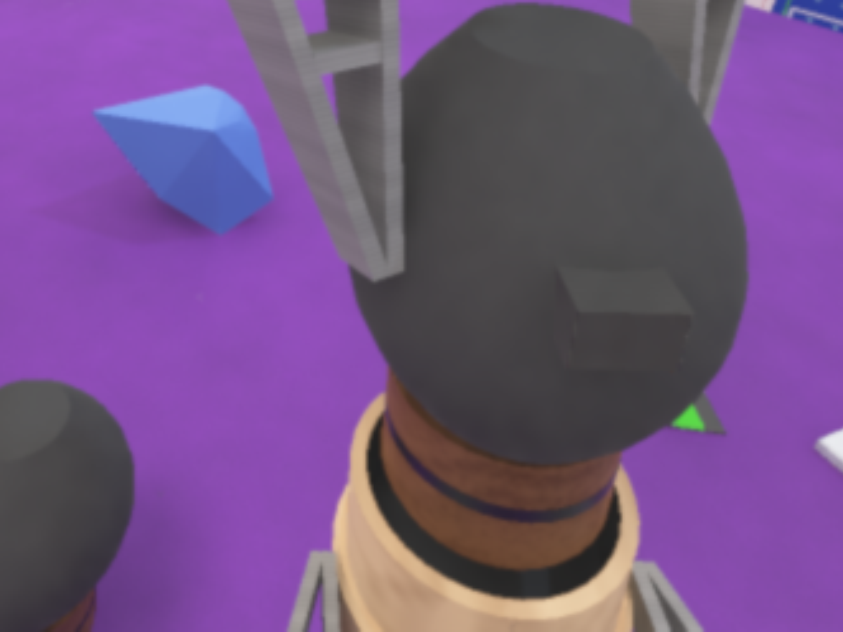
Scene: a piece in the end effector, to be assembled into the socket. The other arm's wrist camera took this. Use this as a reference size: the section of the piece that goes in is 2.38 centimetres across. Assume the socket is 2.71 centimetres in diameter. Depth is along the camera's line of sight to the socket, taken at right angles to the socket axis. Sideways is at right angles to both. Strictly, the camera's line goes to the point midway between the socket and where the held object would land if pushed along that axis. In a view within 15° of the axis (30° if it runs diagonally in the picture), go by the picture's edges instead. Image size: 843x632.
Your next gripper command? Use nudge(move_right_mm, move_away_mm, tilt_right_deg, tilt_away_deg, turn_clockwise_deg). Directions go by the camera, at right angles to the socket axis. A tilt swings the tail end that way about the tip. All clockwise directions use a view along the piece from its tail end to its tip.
nudge(-0.1, 0.2, 0, 0, 0)
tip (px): (490, 466)
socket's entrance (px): (488, 473)
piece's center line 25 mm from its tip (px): (519, 279)
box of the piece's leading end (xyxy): [386, 386, 600, 568]
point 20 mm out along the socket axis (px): (510, 329)
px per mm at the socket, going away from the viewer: 7.5
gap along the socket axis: 1 mm
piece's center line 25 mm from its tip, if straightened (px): (519, 279)
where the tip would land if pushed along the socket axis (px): (489, 475)
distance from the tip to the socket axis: 0 mm
